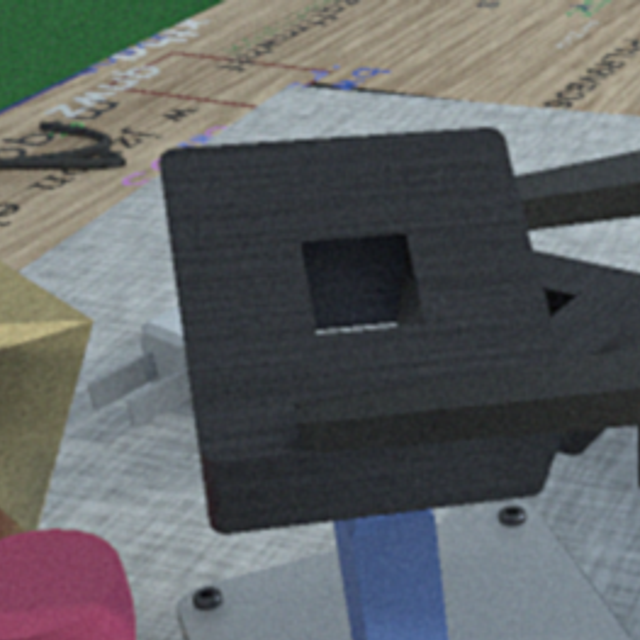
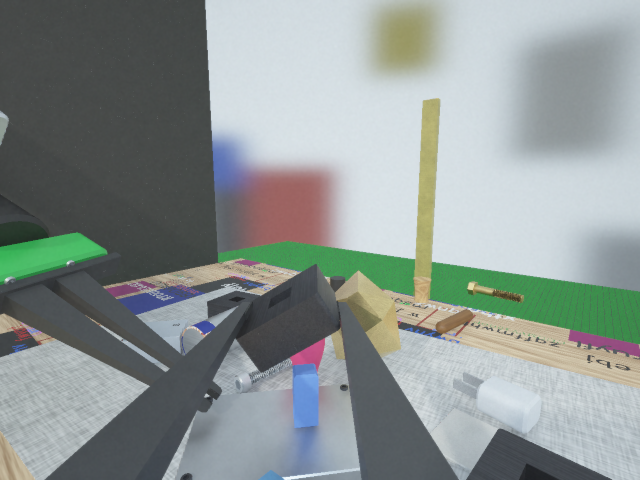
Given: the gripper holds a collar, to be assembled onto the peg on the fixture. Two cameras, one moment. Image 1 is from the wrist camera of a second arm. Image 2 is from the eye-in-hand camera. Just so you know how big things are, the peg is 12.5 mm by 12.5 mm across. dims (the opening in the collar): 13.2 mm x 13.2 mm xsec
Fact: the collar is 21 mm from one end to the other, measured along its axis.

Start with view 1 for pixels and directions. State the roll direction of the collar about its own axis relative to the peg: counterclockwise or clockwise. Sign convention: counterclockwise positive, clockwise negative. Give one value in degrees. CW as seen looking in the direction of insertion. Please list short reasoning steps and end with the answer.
Across its bottom, its midline runs from (189, 387) to (514, 353)
Matched to the peg, that would run from (194, 408) to (508, 333)
So it's rolled about 9° clockwise
Answer: -9
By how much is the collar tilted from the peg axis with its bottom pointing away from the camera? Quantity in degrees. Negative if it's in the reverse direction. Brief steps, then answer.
If it were straight, the collar would be seen about 61° from end-on
It's seen about 31° from end-on
Its top leans 61 - 31 = 30° towards the camera, so its bottom points away from the camera
Answer: 30
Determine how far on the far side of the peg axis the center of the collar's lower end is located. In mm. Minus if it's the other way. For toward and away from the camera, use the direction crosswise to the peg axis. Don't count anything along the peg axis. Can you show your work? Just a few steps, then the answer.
View 1: bottom at (356, 369), peg at (379, 498)
View 2: bottom at (301, 328), peg at (304, 369)
Let g be the gap along the axis, d the offset away from view 1's camera, and s the offset to the right in view 1
s ≈ -0.8 mm
In view 1 it looks 17.5 mm out along the axis: 0.83 g + 0.56 d = 17.5
In view 2 it looks -1.6 mm across the axis (right is positive): 0.99 d - 0.12 s = -1.6
Solving: g = 22.2 mm, d = -1.7 mm
Answer: -1.7
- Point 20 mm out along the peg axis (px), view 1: (363, 377)
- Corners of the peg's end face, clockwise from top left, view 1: (336, 489), (402, 472), (424, 507), (356, 525)
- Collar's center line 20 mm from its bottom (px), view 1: (362, 284)
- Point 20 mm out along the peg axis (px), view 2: (304, 333)
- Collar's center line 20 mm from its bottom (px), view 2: (280, 298)
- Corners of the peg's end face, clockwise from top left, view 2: (294, 364), (313, 363), (315, 373), (296, 375)
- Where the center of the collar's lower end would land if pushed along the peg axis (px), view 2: (301, 368)
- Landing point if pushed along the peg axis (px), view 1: (375, 505)
